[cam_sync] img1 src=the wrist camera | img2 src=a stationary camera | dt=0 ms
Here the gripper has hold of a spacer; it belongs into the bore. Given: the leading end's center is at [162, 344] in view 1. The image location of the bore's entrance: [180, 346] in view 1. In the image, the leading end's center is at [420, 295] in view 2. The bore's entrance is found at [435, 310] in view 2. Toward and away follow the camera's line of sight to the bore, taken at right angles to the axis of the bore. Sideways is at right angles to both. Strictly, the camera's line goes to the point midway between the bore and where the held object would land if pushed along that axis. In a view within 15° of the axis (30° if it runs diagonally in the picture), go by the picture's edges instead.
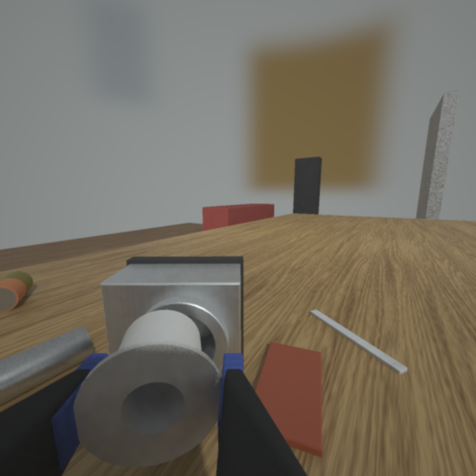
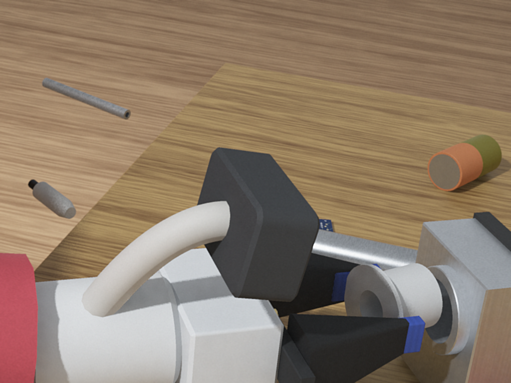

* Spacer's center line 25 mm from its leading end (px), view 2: [374, 308]
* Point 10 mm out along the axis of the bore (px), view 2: [415, 312]
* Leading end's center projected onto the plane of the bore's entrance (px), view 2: [432, 293]
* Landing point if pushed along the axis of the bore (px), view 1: [167, 334]
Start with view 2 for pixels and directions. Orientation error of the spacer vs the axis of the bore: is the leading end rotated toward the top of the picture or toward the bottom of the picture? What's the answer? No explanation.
Up
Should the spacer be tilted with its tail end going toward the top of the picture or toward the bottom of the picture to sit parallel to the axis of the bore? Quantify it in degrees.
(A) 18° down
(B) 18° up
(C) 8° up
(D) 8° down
C
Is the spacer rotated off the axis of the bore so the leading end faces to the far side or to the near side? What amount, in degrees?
Far side, 10°
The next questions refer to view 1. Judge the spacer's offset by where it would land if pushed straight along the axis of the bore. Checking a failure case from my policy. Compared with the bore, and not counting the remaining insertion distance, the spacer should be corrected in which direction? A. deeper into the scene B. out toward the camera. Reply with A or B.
A
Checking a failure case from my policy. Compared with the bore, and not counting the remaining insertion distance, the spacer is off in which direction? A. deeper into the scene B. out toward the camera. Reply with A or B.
B
